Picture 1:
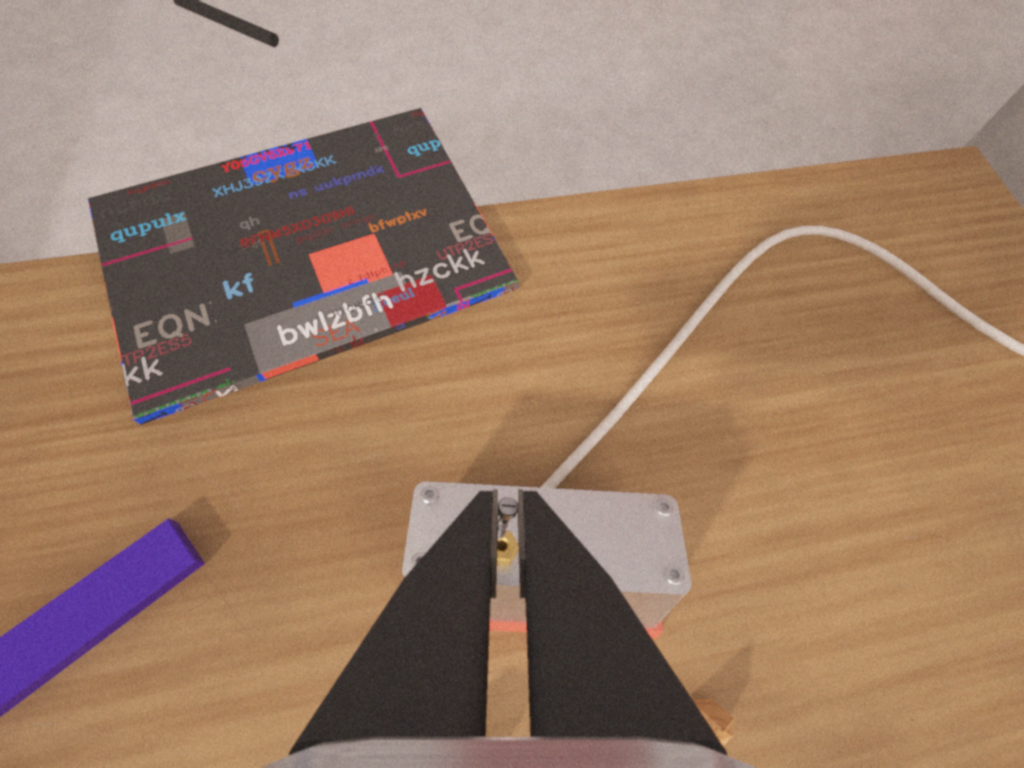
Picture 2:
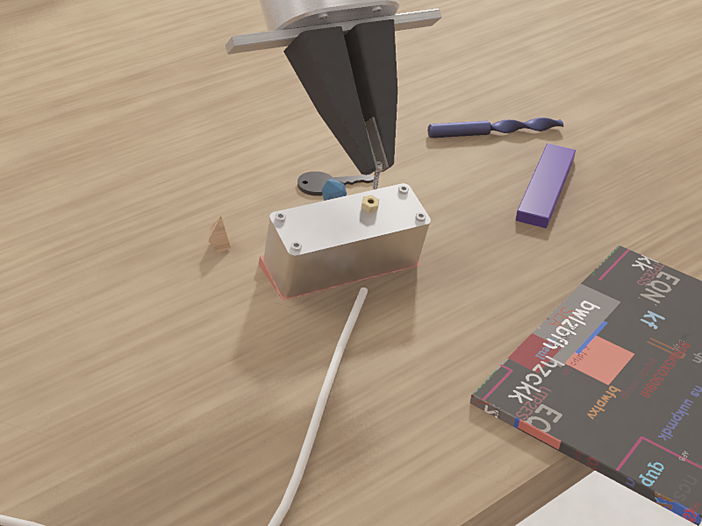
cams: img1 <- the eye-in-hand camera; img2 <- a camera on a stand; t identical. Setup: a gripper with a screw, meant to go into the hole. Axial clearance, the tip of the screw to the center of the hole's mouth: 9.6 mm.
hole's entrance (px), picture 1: [502, 544]
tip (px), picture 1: [499, 534]
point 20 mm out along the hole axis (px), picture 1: [505, 516]
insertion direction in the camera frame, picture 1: [-0.05, 0.62, 0.79]
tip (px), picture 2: [375, 188]
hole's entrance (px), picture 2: [371, 200]
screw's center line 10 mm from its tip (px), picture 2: [376, 175]
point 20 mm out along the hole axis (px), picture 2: [376, 176]
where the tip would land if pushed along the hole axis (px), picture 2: [372, 199]
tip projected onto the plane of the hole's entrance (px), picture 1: [498, 546]
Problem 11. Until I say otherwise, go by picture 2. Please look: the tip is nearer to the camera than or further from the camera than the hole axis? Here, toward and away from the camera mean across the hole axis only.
further
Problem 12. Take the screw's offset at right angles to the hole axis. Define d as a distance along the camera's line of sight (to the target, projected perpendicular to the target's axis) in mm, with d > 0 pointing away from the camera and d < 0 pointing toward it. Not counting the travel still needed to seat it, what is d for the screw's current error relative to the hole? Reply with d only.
1.2
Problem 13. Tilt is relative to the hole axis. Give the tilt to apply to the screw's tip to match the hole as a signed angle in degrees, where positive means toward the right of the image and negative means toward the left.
-4°
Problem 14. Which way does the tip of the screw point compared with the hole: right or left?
Right
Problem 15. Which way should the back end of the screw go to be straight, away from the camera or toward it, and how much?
Away from the camera, 2 degrees.
